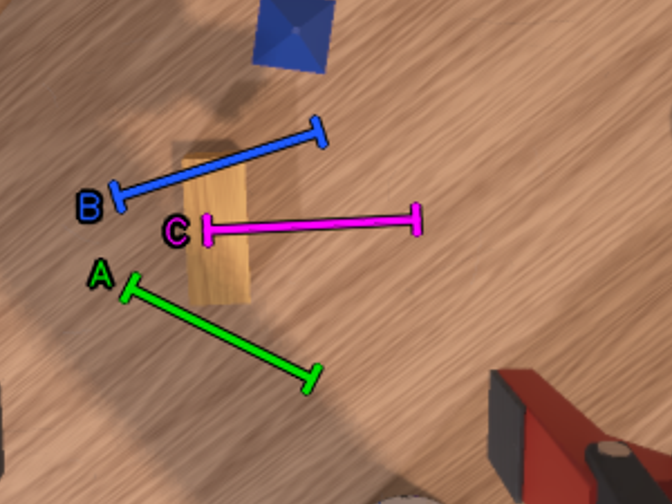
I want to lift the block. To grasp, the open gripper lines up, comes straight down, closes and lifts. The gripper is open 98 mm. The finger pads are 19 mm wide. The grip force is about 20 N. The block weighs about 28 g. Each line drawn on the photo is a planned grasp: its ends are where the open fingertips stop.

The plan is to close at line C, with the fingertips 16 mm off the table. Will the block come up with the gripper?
No
